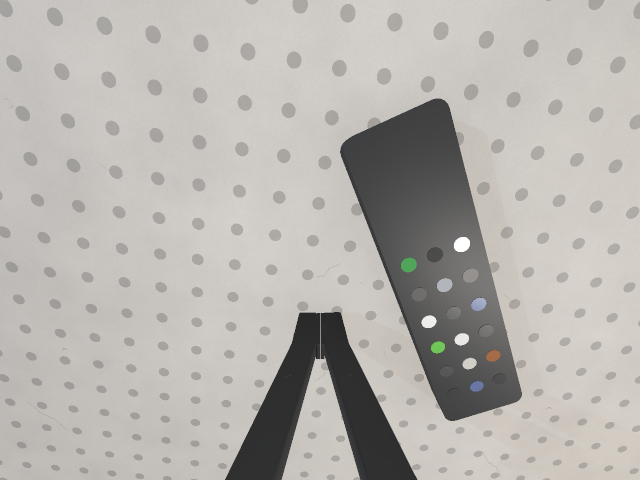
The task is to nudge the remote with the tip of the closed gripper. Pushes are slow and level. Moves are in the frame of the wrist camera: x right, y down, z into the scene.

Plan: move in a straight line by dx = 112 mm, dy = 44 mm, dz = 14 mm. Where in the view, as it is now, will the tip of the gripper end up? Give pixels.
(513, 387)

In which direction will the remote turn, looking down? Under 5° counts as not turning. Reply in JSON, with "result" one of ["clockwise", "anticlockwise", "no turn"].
{"result": "anticlockwise"}

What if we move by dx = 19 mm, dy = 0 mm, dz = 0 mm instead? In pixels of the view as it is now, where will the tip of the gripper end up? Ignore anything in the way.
(357, 319)

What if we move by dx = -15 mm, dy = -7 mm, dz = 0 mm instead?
(292, 306)

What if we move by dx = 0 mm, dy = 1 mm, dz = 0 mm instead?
(320, 321)
